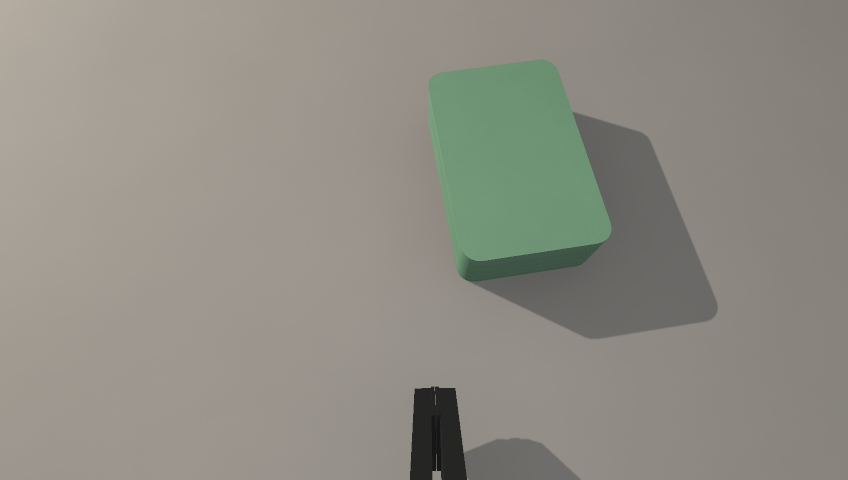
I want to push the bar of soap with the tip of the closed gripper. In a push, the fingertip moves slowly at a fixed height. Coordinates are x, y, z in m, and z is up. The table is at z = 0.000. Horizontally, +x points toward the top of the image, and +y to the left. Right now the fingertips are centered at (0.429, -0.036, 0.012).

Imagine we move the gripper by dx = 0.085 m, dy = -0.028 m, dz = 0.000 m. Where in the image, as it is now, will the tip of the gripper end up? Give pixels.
(500, 195)

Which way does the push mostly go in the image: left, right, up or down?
up

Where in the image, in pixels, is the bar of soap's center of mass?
(507, 167)

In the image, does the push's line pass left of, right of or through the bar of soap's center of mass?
Through it

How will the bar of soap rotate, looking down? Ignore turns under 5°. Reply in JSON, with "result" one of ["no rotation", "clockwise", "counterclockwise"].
{"result": "no rotation"}
